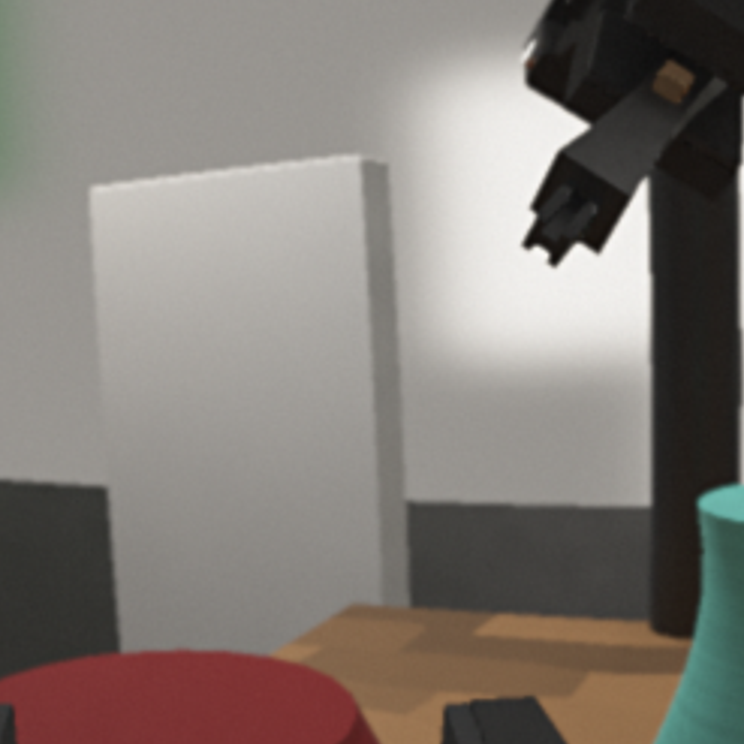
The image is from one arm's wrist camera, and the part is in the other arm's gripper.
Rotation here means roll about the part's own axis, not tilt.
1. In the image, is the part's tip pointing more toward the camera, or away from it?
toward
